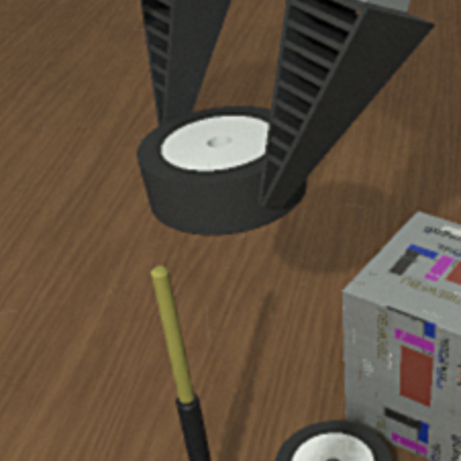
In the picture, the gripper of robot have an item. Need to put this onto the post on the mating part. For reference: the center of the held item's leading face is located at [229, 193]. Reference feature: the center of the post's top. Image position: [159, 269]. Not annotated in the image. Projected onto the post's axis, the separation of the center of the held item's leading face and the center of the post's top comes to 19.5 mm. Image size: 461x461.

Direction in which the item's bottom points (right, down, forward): [0.06, 0.77, 0.64]

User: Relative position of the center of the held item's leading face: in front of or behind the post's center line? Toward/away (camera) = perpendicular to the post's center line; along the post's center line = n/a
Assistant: Behind

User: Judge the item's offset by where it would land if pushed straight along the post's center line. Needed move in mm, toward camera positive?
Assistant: 11 mm

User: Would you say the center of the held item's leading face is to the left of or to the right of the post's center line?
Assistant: Right

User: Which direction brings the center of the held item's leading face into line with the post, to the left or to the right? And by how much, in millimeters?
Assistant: Left, 28 mm
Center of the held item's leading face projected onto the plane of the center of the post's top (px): [235, 239]
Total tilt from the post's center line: 4°
